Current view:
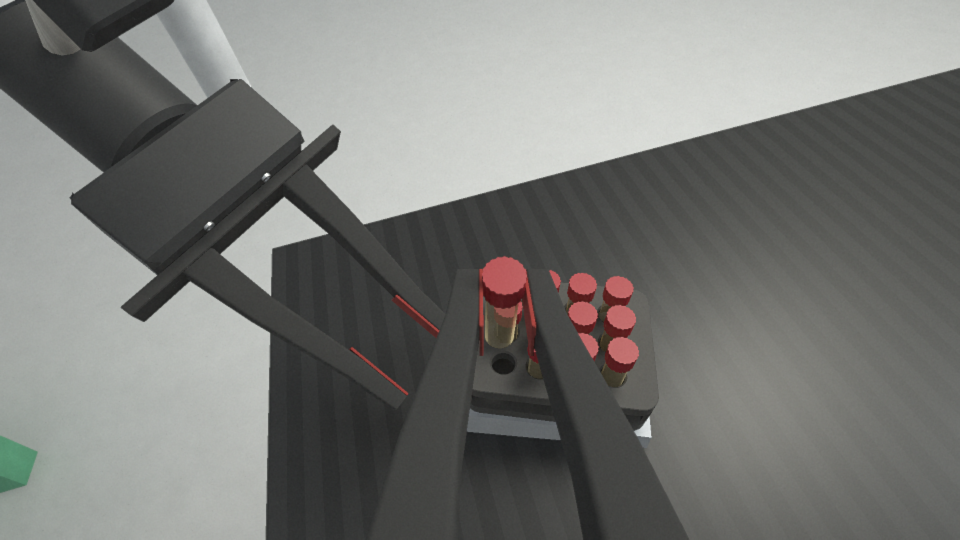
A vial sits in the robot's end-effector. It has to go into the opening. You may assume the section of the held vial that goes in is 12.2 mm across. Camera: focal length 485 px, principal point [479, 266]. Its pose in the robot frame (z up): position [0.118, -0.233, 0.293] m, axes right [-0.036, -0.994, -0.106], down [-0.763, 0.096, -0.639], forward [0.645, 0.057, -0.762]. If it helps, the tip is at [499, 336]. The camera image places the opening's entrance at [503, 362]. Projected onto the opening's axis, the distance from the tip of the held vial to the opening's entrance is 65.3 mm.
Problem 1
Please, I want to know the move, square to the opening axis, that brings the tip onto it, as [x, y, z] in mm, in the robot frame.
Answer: [22.2, -4.8, -0.1]
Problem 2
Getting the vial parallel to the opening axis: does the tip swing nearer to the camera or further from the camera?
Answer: Nearer
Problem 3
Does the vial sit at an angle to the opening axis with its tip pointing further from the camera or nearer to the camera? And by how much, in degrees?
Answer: Further, 6°
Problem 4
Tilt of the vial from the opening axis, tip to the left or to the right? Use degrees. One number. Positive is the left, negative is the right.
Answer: 1
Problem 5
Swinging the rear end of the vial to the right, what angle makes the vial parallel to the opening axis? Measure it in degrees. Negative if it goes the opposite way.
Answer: -1
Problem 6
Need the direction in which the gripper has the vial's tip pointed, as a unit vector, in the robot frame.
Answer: [0.12, 0.10, -0.99]
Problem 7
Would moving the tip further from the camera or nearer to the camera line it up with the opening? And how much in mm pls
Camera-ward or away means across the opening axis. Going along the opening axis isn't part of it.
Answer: Further, 22.5 mm
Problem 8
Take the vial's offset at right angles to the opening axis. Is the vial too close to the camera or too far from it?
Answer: Too close
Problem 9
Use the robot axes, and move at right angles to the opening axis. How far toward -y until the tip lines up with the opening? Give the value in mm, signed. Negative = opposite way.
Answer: 4.8
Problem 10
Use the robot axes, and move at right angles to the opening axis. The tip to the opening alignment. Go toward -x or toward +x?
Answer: +x
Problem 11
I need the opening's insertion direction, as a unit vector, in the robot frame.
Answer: [0.02, 0.09, -1.00]
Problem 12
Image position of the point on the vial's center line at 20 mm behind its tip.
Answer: [501, 313]
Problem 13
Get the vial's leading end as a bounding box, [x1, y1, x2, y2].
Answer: [486, 324, 512, 348]
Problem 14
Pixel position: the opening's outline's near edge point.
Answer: [503, 373]
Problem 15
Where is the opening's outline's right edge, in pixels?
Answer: [515, 363]
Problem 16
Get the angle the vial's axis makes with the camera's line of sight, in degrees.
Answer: 25°
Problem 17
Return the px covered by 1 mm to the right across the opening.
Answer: 1.8
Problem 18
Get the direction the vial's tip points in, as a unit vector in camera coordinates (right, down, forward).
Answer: [0.00, 0.55, 0.84]
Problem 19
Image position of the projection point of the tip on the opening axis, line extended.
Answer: [506, 292]
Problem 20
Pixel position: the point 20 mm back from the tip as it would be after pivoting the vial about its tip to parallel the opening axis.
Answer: [500, 309]
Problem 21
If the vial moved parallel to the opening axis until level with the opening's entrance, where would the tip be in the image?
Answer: [497, 401]
